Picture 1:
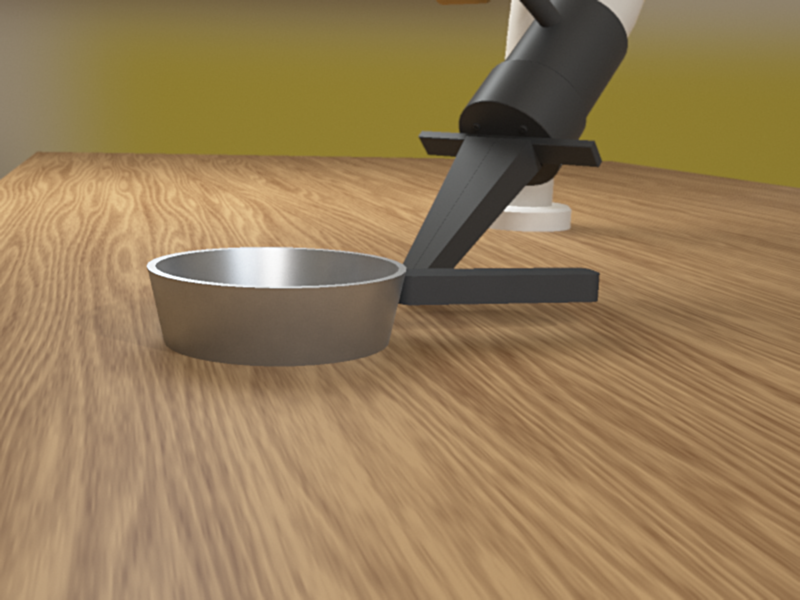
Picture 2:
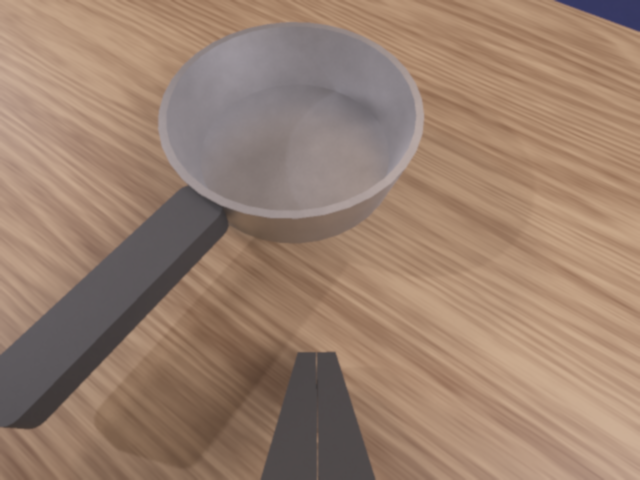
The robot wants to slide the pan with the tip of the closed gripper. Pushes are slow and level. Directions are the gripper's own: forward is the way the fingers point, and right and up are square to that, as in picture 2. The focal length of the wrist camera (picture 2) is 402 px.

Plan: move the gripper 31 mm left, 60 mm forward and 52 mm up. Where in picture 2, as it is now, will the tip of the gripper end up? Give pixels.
[252, 197]

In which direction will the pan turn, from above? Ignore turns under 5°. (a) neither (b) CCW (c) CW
c
